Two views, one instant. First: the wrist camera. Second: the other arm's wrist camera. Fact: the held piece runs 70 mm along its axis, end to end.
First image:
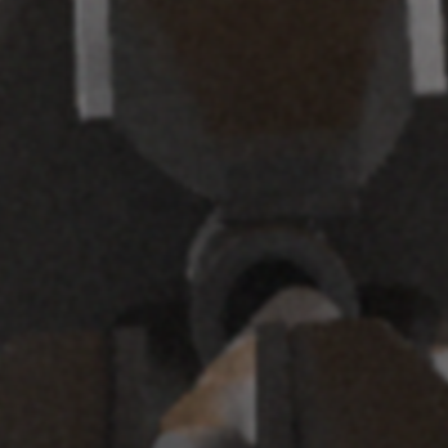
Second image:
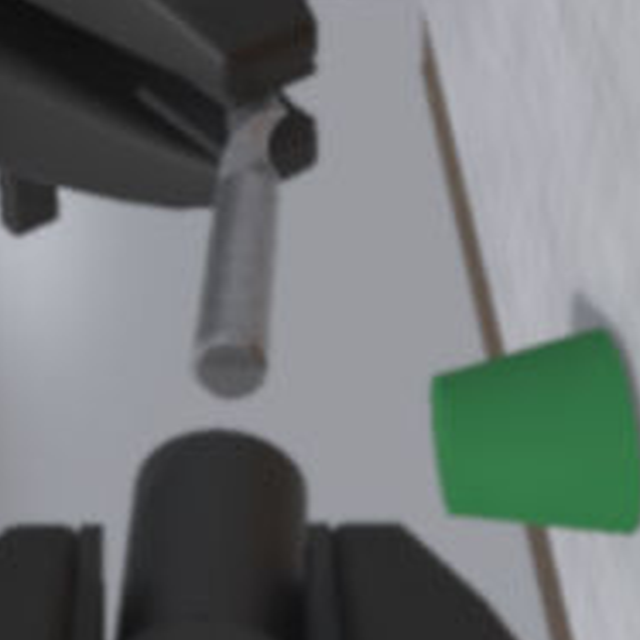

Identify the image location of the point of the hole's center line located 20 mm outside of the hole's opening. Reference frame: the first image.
(285, 347)
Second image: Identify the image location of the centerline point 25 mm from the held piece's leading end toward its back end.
(244, 227)
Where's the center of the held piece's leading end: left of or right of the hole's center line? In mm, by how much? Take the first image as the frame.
1.6 mm right
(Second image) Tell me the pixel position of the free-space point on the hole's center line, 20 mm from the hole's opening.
(232, 326)
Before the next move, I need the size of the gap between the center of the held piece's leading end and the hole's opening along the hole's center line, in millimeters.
12.3
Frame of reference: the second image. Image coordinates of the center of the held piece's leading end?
(228, 371)
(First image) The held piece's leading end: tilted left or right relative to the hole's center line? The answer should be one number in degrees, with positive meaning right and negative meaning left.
8
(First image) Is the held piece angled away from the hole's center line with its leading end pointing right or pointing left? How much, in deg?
8 degrees right
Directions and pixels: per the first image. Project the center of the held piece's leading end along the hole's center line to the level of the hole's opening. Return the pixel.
(293, 314)
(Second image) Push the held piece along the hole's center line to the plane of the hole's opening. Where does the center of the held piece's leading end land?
(221, 477)
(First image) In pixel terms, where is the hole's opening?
(275, 315)
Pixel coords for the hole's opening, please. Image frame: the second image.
(221, 491)
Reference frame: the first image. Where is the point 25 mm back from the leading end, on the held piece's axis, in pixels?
(270, 377)
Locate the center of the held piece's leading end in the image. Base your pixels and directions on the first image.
(301, 333)
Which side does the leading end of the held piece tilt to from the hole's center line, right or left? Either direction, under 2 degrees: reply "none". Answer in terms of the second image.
none
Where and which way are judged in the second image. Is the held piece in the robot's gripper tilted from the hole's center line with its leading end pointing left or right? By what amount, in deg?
1 degree left
